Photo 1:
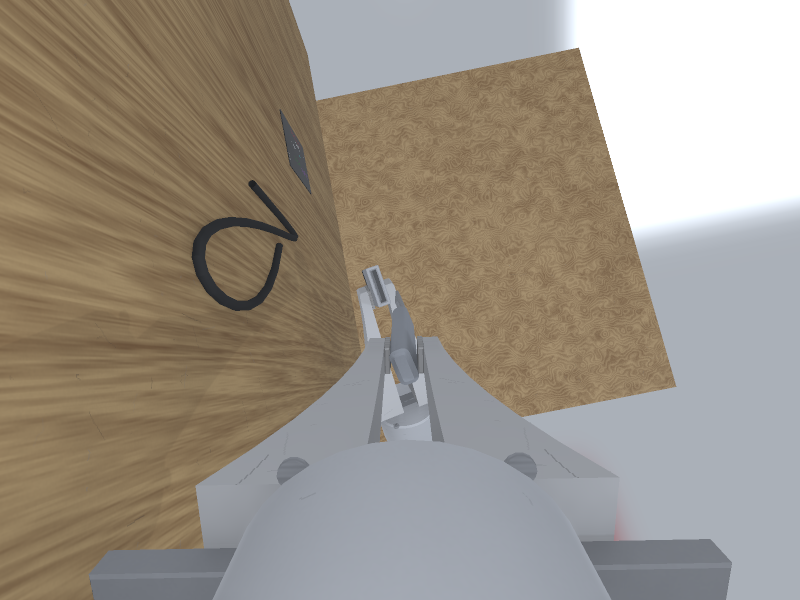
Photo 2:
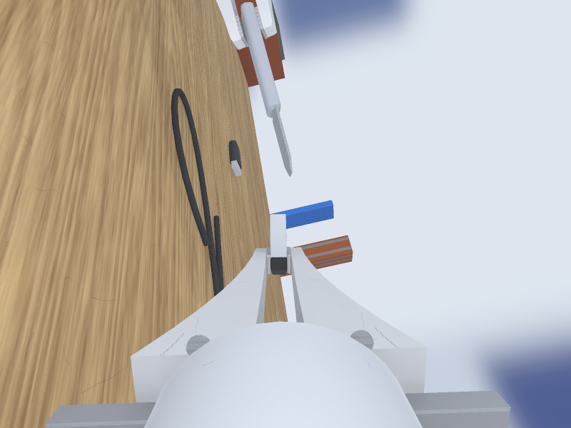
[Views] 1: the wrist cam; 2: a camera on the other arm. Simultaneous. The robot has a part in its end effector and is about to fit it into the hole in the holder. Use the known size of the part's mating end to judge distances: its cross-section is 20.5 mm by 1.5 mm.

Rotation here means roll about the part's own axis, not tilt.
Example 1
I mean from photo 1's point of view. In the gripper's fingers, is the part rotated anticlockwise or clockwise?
anticlockwise
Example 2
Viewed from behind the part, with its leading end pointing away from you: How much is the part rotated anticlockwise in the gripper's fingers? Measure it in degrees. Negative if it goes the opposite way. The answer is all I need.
21
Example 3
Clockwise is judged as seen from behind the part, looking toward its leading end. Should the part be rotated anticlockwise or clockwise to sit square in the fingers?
clockwise
